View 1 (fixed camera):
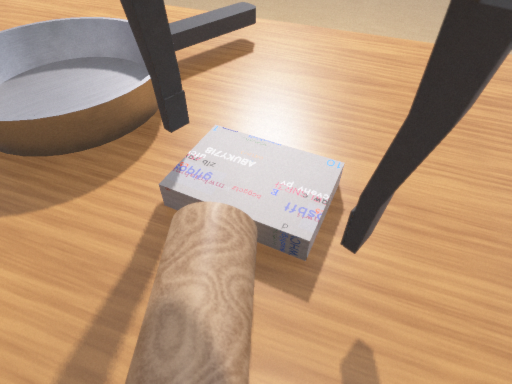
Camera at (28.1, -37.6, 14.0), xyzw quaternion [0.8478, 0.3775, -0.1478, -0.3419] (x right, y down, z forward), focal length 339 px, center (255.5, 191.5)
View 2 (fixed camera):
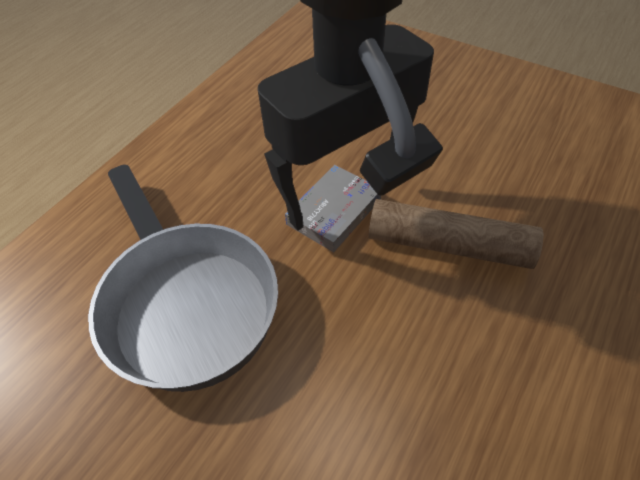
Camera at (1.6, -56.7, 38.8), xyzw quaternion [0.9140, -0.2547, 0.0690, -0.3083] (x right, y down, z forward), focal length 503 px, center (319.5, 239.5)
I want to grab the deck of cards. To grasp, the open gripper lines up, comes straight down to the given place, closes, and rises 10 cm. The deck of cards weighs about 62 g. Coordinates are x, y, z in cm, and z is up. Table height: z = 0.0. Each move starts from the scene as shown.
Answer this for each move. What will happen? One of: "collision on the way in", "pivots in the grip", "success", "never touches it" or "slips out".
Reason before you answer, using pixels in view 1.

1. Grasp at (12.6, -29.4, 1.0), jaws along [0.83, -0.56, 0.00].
Open fingertips: (185, 93) and (184, 202)
Their height above the table: 1.0 cm
Way in: a finger hits the deck of cards at (195, 194).
Answer: collision on the way in

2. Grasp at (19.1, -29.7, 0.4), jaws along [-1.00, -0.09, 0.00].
Open fingertips: (186, 159) and (338, 264)
Their height above the table: 0.4 cm
Way in: clear.
The fingers overlap it by 1.2 cm from their tips.
Width at the pads: 8.8 cm
Once gripped, the pads press on it about 10° from head-on.
Weight: about 62 g
Center of mass: (254, 184), 1.0 cm horizontally from the middle of where it's gripped
The pads can hold that.
Answer: success
